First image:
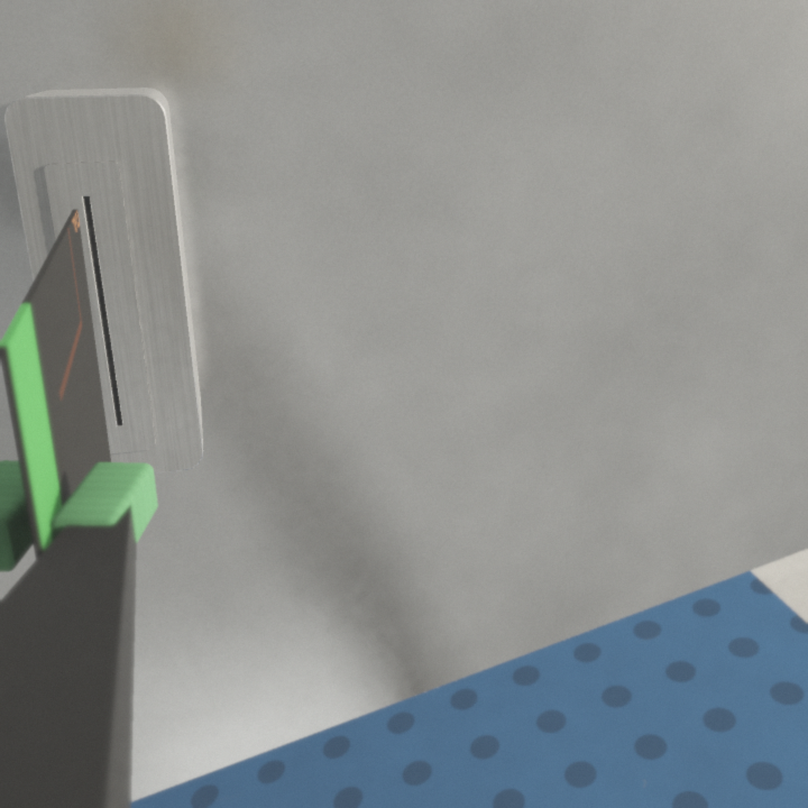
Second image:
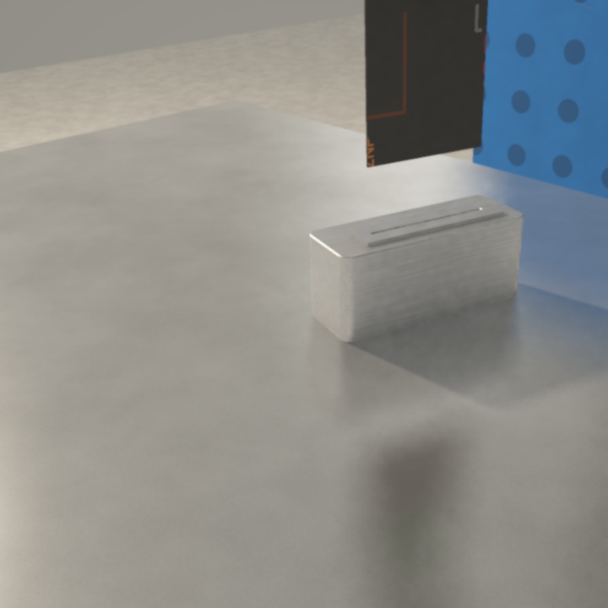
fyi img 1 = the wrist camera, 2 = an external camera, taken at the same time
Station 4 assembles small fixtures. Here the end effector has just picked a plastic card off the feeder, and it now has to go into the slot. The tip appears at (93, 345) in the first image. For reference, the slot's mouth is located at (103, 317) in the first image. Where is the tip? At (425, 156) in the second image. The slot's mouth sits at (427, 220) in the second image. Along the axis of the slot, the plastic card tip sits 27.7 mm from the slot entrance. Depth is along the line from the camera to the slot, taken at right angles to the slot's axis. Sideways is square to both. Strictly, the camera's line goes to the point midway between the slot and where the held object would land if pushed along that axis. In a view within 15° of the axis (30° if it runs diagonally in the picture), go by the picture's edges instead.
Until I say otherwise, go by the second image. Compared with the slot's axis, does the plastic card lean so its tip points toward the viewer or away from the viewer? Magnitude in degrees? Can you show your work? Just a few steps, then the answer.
If it were straight, the plastic card would be seen about 73° from end-on
It's seen about 74° from end-on
Its rear end leans 74 - 73 = 1° away from the viewer, so its tip points toward the viewer
Answer: 1° toward

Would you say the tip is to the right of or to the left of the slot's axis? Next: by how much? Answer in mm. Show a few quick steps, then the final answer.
Tip at (425, 156), slot at (427, 220)
Gap along the axis ≈ 27.7 mm
Pushed straight in, it lands at (423, 221)
Its miss has a component of 4.3 px to the left
Scale that way ≈ 2.42 px/mm
Offset = 4.3 / 2.42 = 1.8 mm
Answer: 1.8 mm left

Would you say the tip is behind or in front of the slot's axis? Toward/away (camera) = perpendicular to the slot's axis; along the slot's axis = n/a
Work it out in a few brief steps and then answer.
The second image: tip at (425, 156), slot at (427, 220)
The first image: tip at (93, 345), slot at (103, 317)
Let g be the gap along the axis, d the offset away from the second image's camera, and s the offset to the right in the second image
s ≈ -1.8 mm
In the second image it looks 25.6 mm out along the axis: 0.93 g + 0.36 d = 25.6
In the first image it looks -0.3 mm across the axis (right is positive): 0.98 d - 0.21 s = -0.3
Solving: g = 27.8 mm, d = -0.7 mm
Answer: In front

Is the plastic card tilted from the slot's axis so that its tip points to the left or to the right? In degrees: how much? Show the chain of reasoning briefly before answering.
Tip at (425, 156)
50 mm back along its center line: (427, 27)
If it were straight, that would be at (429, 27)
The difference has a component of 1.9 px to the left
At about 2.68 px/mm, that's 1.9 / 2.68 = 0.7 mm
Its rear end leans asin(0.7 / 50) = 1° that way, so its tip points to the right
Answer: 1° right

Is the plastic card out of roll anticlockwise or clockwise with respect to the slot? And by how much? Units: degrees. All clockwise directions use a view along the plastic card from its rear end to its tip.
1° clockwise
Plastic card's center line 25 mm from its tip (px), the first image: (84, 388)
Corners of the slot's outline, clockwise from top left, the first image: (83, 201), (90, 200), (122, 422), (116, 422)
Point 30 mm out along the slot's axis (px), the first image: (91, 358)
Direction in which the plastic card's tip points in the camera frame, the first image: [-0.25, -0.36, 0.90]
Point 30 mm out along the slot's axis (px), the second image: (430, 150)
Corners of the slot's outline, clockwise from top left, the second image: (372, 232), (477, 208), (479, 209), (374, 233)
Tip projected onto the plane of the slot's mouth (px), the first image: (104, 309)
